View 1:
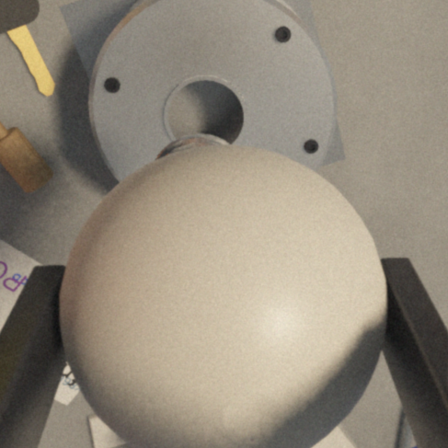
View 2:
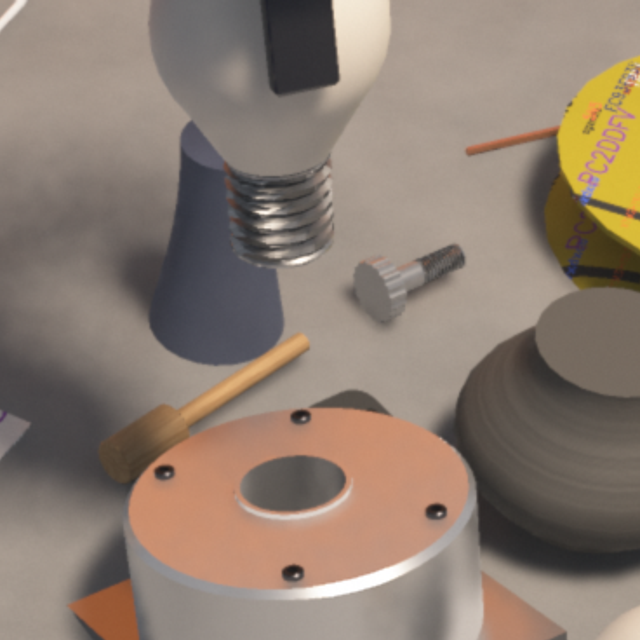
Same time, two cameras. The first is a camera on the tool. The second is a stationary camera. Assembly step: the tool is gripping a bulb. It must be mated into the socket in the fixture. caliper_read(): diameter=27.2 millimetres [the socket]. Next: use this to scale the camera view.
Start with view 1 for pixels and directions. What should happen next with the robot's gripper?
Swing the bulb's tail end 5.1° to the left, pivoting on its leading end. Shift the bulb 2 mm to the right and 4 mm further from the camera. Then guide it straight in.

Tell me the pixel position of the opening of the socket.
(206, 117)

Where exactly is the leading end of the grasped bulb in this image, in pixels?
(198, 179)

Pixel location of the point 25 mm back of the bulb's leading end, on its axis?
(208, 220)

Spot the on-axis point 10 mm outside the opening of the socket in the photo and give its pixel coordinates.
(206, 126)

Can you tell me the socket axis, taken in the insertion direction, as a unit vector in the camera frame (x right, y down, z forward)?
[-0.10, -0.46, 0.88]

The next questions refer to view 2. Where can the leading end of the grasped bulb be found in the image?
(282, 242)

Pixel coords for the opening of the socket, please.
(292, 483)

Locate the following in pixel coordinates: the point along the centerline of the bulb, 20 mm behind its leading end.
(278, 170)

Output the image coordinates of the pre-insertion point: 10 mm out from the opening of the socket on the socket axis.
(289, 449)

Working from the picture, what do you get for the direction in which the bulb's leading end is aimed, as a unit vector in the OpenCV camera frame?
[0.09, 0.80, 0.59]

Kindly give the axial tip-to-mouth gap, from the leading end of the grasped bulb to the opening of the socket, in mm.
66 mm

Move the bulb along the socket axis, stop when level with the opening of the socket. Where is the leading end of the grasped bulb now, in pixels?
(305, 475)

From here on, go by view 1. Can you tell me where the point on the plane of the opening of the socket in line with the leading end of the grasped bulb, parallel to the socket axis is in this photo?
(199, 106)
